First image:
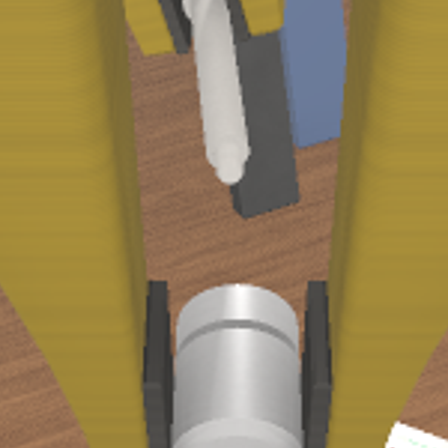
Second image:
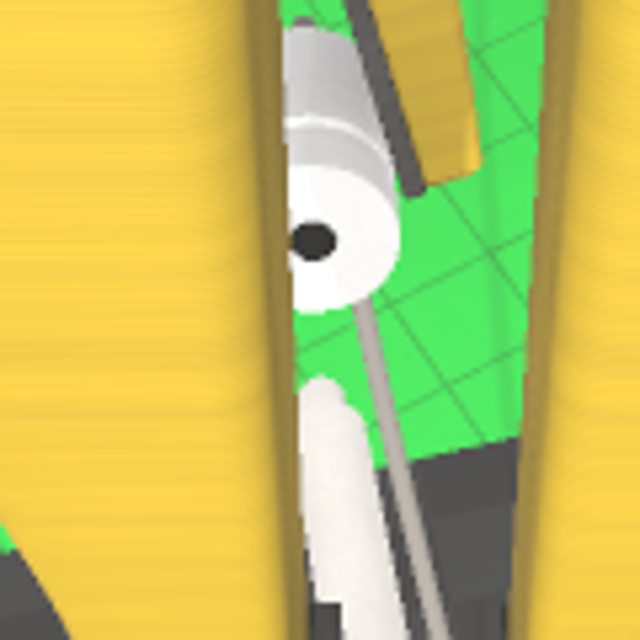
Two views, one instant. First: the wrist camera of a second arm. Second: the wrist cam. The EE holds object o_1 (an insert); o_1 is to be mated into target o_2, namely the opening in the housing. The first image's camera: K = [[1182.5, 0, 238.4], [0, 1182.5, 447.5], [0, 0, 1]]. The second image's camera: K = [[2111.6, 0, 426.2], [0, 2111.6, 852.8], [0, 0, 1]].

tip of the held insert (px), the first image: (230, 174)
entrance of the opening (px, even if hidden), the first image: (237, 328)
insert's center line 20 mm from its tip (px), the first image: (220, 93)
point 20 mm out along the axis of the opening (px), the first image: (237, 229)
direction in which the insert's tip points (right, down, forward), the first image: [0.09, 0.78, -0.62]
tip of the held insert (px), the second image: (319, 392)
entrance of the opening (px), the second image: (313, 241)
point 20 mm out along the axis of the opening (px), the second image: (321, 382)
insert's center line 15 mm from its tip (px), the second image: (342, 512)
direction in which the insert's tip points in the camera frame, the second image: [-0.15, -0.78, 0.61]
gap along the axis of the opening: 26.7 mm
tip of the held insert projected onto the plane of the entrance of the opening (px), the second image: (308, 199)
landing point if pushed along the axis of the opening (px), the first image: (229, 304)

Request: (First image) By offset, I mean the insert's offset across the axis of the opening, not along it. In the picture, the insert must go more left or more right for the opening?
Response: More right

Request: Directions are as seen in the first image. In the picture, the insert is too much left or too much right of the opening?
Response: Too much left

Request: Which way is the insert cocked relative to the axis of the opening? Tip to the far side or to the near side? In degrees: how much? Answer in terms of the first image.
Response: 0°

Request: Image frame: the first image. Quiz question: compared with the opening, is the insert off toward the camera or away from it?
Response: Toward it

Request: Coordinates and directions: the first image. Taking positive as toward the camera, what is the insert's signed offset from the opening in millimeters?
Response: +4.5 mm

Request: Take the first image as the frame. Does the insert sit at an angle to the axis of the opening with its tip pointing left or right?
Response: right

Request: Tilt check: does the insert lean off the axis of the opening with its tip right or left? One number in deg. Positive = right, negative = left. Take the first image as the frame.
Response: 5
